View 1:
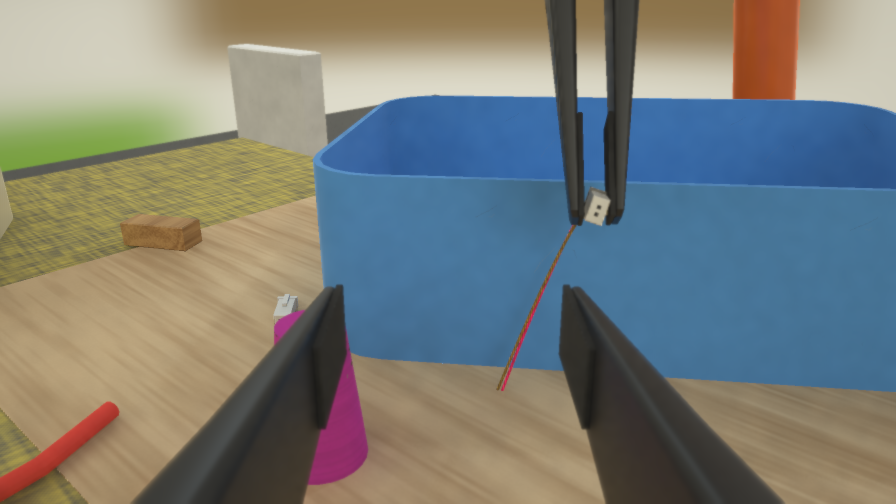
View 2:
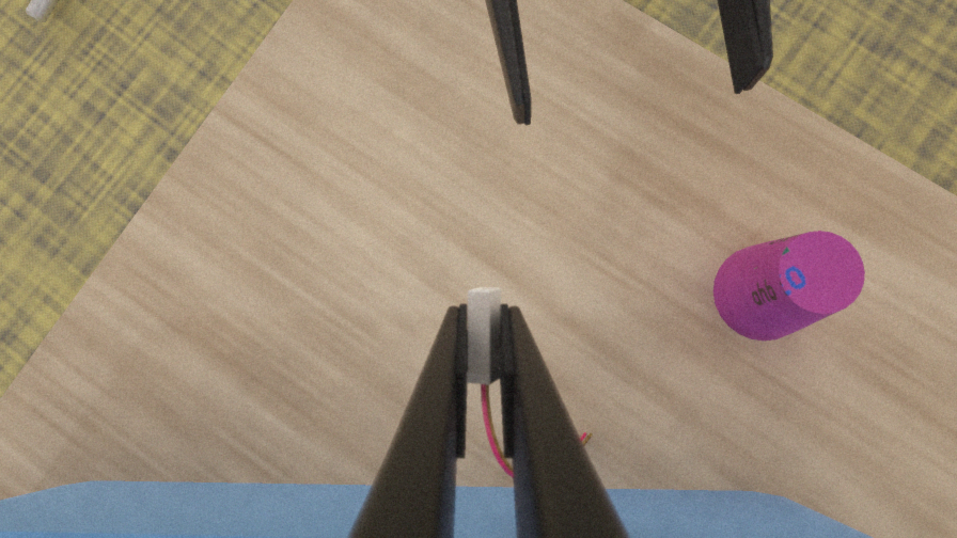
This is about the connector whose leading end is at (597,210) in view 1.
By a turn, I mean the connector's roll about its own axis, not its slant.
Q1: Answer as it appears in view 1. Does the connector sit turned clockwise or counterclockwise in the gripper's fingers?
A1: Clockwise
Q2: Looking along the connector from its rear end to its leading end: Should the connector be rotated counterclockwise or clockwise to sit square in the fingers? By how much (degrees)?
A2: 20° clockwise
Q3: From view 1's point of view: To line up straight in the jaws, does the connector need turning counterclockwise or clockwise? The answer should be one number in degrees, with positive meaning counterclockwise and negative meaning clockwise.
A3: 20
